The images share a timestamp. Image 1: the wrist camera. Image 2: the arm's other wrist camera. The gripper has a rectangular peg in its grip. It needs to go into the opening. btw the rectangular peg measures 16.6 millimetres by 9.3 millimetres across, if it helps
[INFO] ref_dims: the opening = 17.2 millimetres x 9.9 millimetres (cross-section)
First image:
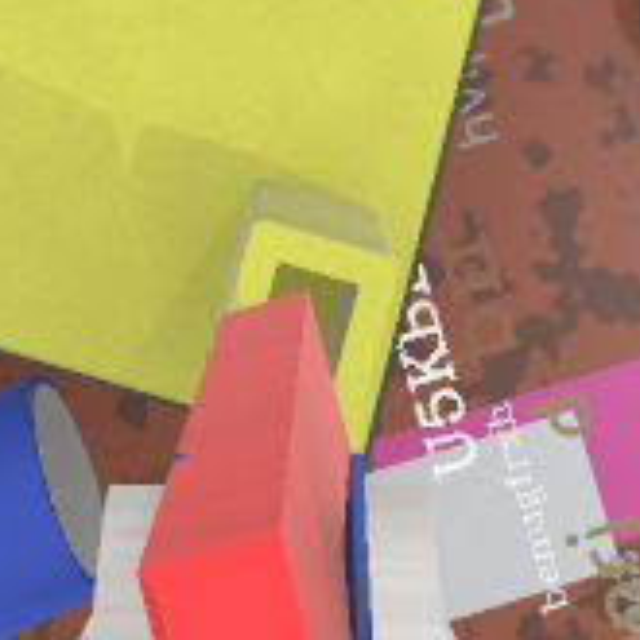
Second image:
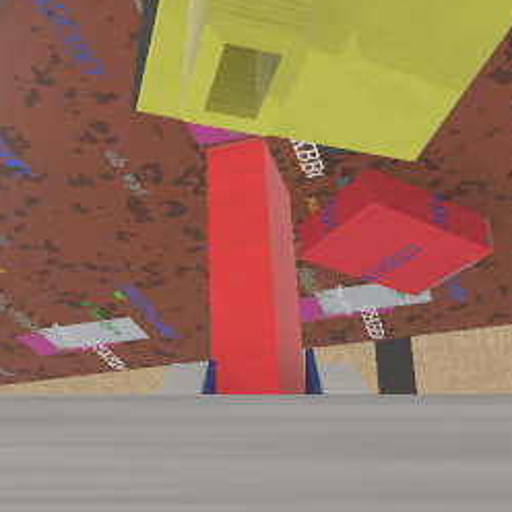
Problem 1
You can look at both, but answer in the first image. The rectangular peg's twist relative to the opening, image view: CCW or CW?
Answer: CCW
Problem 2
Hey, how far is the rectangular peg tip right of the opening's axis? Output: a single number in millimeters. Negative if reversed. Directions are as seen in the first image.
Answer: -1.5
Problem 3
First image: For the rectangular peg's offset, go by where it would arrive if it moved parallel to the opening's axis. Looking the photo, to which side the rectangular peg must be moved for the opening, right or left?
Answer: Right
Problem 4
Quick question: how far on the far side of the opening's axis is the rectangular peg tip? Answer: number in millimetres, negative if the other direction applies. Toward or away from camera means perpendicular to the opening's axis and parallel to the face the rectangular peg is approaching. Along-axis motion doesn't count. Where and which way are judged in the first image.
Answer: -1.7
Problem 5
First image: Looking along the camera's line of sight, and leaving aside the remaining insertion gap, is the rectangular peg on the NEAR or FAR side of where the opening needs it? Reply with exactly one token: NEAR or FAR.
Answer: NEAR
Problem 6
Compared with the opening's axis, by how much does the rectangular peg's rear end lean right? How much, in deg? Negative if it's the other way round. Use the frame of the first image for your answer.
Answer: -3
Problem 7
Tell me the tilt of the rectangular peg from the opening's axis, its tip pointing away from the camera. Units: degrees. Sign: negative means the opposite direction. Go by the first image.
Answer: 1
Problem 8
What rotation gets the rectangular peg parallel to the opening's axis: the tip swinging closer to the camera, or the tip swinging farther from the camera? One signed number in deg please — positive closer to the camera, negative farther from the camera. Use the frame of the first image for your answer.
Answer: 1
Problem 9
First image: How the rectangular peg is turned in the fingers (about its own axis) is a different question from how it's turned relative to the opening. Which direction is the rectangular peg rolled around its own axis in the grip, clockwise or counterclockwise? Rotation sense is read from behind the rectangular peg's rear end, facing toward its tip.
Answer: counterclockwise
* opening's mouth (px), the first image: (298, 347)
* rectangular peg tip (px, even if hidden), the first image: (287, 379)
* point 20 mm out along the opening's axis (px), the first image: (303, 404)
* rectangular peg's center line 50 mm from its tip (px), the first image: (259, 583)
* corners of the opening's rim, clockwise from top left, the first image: (277, 260), (359, 284), (320, 435), (237, 410)
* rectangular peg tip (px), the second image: (249, 167)
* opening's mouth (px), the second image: (241, 84)
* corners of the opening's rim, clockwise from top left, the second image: (225, 43), (282, 55), (255, 120), (203, 110)
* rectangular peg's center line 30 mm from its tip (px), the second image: (258, 332)
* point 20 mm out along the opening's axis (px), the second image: (239, 175)
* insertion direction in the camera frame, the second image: [0.00, -0.85, 0.53]
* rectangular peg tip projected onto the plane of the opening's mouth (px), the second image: (250, 90)
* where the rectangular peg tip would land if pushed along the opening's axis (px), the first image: (285, 333)
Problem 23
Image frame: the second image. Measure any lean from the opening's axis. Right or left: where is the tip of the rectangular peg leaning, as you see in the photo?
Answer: left
